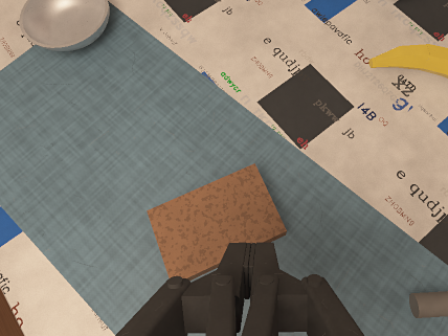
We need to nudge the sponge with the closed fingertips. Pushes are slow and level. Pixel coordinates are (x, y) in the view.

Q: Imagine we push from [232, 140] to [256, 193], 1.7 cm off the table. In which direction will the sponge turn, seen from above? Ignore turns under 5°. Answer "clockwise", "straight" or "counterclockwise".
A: clockwise
